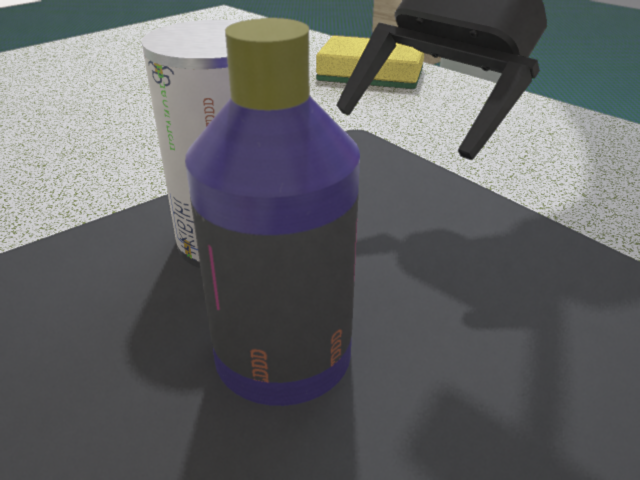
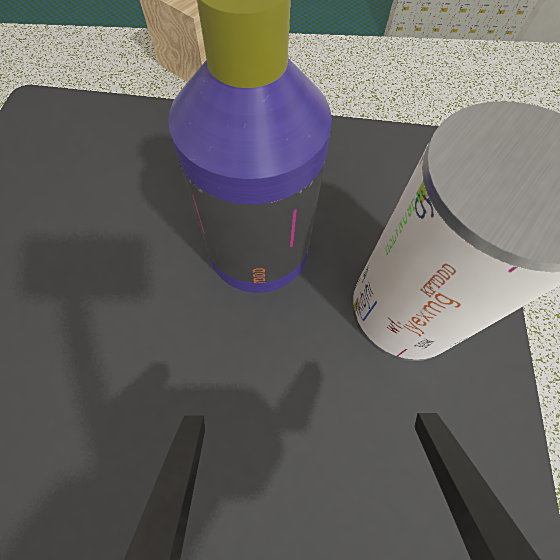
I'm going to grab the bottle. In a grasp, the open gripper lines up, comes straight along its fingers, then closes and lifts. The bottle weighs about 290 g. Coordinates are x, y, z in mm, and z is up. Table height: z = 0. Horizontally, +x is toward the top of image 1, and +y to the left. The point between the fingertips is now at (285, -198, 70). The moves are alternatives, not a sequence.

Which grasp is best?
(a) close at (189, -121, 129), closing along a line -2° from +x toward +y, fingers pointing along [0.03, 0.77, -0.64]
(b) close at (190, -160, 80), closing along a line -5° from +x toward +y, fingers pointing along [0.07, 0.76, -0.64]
(a)
